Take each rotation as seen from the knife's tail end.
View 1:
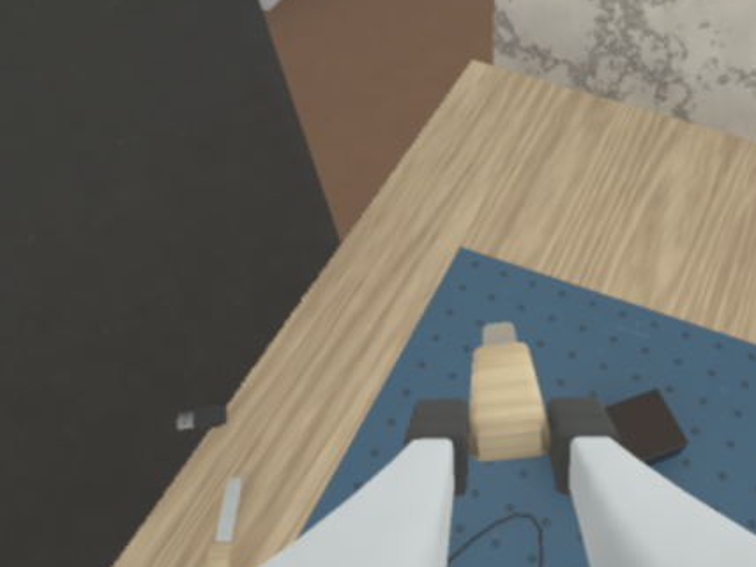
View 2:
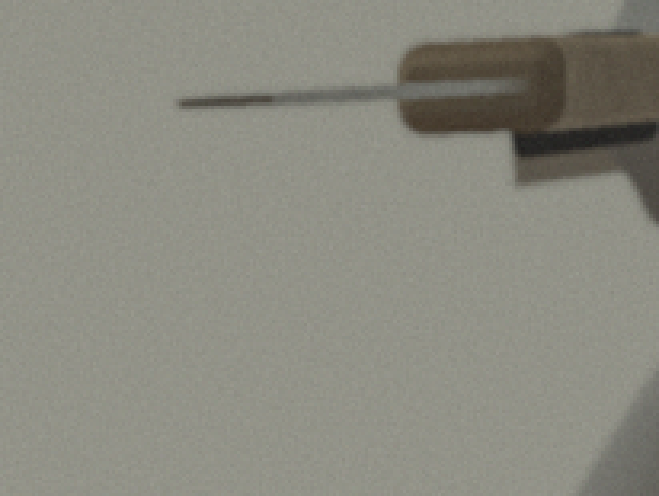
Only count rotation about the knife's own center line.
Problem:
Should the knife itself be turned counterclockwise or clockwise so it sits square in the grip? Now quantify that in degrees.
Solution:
clockwise, 6°
